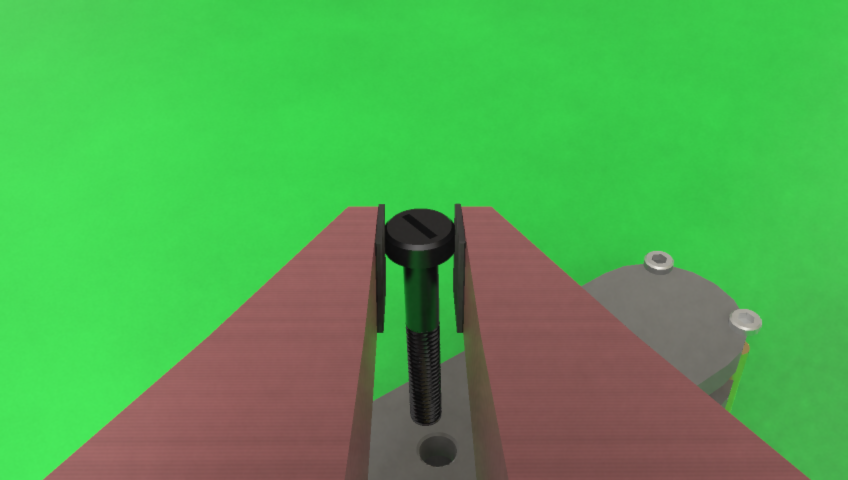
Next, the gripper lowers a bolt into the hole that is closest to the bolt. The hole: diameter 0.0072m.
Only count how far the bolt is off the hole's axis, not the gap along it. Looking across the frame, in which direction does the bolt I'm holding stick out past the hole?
To the left.

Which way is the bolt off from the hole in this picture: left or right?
left

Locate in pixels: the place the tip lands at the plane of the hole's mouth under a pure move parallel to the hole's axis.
[426, 439]

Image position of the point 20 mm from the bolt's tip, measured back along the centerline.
[423, 334]

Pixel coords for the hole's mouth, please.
[437, 449]

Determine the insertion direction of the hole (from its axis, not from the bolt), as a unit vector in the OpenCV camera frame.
[0.02, 0.78, 0.63]

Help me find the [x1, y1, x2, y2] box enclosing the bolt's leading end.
[410, 403, 441, 426]

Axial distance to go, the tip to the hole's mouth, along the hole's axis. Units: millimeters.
7.3 mm

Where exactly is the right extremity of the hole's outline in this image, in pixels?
[456, 449]

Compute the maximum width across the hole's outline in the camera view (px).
38

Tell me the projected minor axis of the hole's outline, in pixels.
31

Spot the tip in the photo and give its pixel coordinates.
[426, 415]

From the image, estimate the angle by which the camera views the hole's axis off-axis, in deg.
37.6

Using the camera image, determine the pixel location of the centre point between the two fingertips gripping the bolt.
[419, 246]

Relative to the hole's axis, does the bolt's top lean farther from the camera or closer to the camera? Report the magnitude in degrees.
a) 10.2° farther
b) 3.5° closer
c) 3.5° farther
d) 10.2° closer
c

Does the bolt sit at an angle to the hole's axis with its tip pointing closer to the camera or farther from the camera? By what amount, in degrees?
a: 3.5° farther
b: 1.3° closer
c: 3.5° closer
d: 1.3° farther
c

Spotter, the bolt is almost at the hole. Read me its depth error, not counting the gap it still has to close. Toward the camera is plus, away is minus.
-2.3 mm

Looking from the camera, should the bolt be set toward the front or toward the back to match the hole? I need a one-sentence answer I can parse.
It should be set toward the front.
